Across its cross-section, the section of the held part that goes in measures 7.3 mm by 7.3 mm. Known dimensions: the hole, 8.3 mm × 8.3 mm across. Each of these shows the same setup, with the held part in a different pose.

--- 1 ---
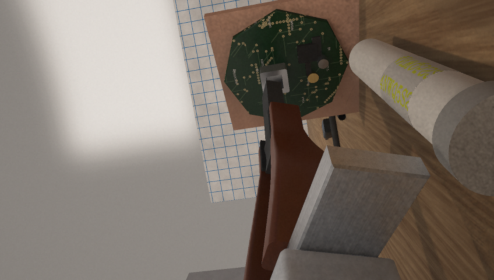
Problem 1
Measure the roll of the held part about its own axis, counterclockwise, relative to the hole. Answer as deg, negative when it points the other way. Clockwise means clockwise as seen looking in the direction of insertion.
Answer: -20.3
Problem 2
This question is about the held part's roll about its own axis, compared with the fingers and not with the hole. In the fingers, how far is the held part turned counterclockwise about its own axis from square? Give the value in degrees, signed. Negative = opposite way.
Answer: 0.0
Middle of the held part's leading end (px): (270, 84)
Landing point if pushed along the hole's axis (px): (270, 83)

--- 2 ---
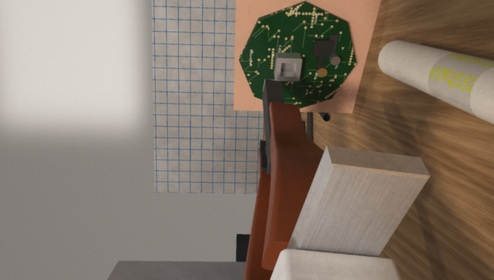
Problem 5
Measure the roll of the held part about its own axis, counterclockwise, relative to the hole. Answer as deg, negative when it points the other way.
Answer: -4.9
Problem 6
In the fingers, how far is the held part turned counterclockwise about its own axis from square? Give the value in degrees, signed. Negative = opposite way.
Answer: 2.5
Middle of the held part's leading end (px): (270, 83)
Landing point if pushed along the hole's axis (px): (268, 69)

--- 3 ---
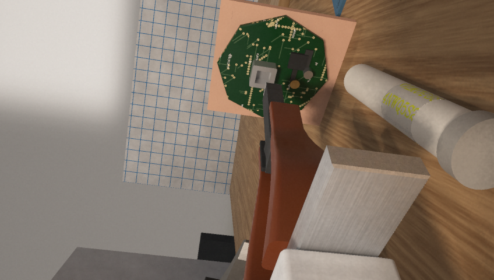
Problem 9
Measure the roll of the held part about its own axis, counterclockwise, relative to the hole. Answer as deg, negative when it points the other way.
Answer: 0.0
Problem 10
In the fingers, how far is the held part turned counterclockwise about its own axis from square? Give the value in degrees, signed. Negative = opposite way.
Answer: 0.0
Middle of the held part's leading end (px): (271, 86)
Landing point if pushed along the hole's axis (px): (269, 68)

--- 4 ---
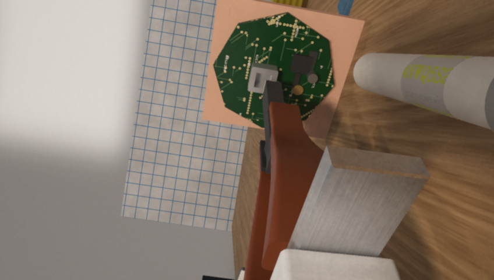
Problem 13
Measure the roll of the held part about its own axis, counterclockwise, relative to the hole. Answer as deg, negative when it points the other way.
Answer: 0.0
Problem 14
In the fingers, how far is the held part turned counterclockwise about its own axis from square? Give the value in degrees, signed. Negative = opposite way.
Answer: 0.0
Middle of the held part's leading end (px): (270, 84)
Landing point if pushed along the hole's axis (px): (270, 82)

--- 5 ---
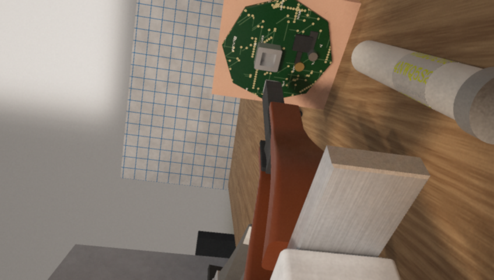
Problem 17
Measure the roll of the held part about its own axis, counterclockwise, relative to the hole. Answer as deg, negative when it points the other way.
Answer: 0.0
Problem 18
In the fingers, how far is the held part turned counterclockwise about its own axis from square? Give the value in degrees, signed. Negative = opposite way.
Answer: 0.0
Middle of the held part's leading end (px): (270, 84)
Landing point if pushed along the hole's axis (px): (268, 60)
